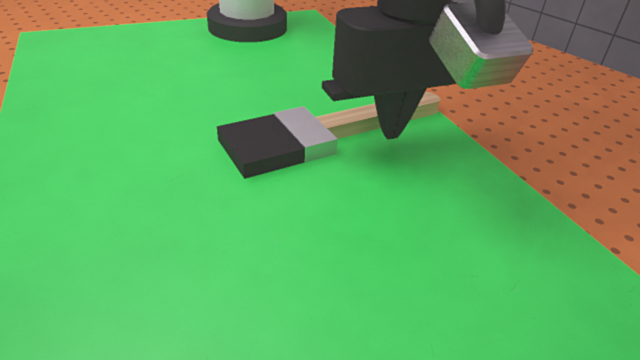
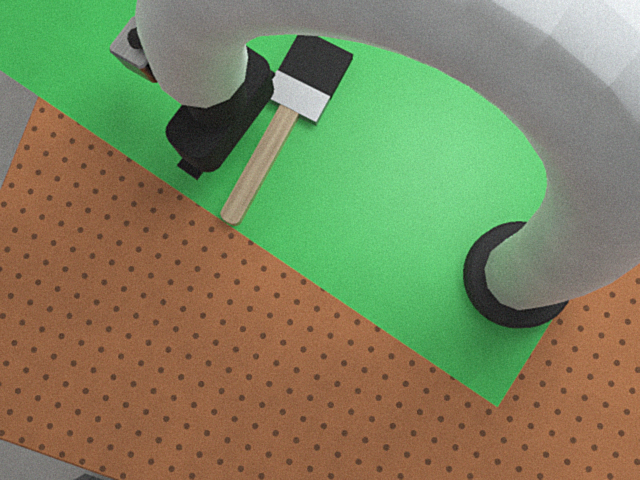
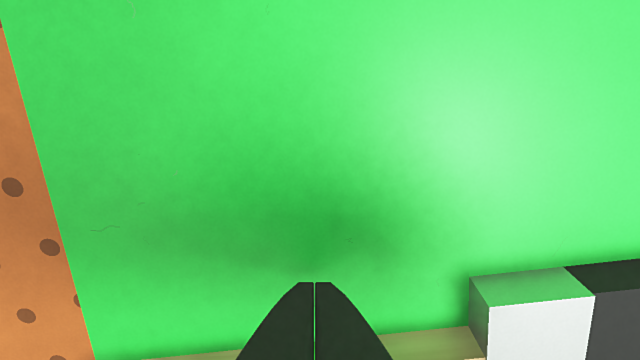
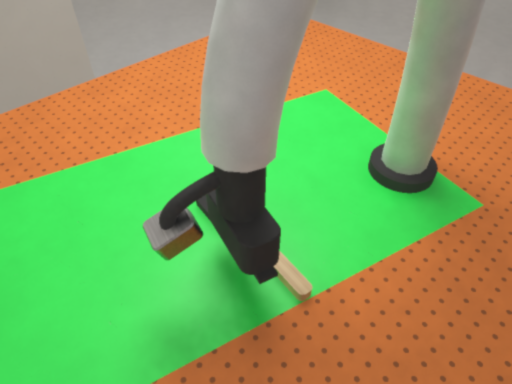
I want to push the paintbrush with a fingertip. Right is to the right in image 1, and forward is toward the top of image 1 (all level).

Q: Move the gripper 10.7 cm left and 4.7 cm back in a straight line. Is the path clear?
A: No
